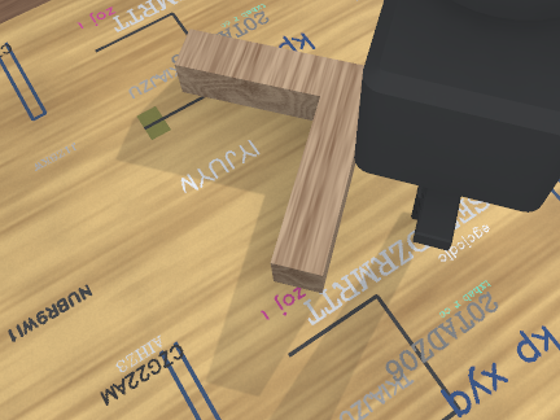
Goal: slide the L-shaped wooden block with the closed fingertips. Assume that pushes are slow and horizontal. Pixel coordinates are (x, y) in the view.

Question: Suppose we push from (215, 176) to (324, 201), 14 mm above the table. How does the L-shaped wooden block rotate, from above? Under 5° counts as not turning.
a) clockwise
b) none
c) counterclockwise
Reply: c
